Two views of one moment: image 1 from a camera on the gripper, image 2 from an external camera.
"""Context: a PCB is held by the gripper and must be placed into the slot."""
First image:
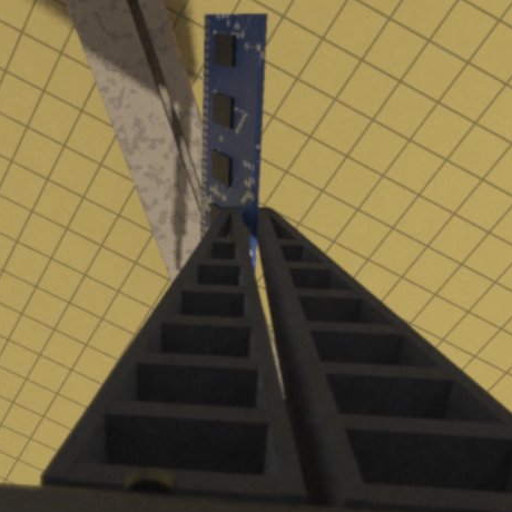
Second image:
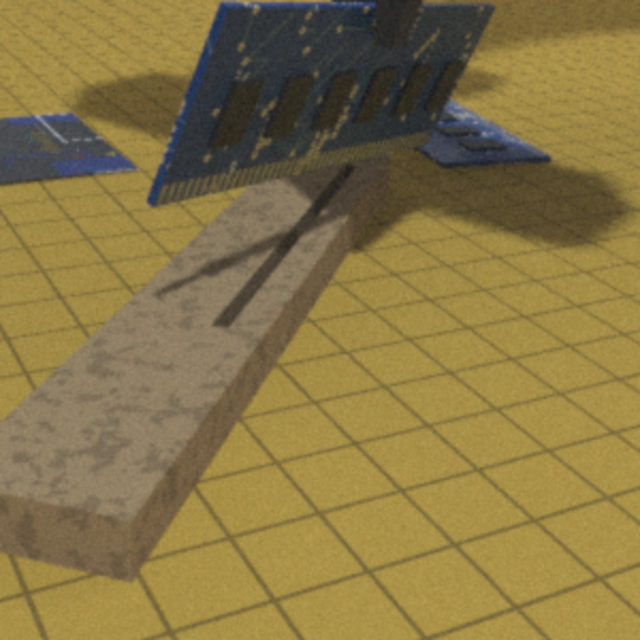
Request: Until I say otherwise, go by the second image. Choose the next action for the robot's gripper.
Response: Tilt the PCB's tail end 19° left and 6° away from the camera, pivoting on its leading end. Roll it 20° counterclockwise, as seen from its tail end. Move the PCB 1.9 mm left and 8.0 mm away from the camera. Then slide it straight in.
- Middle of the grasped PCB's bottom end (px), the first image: (203, 185)
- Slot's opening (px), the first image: (182, 147)
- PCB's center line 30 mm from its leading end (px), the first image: (249, 218)
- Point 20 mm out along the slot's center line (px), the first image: (181, 171)
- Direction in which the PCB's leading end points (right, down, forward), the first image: [-0.23, -0.27, 0.93]
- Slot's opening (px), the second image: (298, 230)
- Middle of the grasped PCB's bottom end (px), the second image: (311, 169)
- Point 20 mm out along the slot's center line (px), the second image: (303, 131)
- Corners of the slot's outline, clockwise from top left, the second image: (344, 165), (356, 167), (230, 325), (212, 322)
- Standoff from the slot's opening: 15.3 mm
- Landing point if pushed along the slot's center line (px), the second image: (307, 246)
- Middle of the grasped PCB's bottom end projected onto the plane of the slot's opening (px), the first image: (202, 166)
